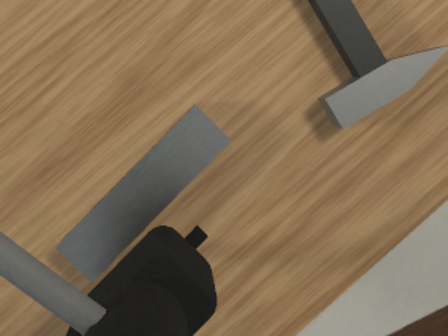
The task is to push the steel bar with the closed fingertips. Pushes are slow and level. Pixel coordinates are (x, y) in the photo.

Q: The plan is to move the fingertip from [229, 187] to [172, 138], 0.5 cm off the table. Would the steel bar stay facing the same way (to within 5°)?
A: No
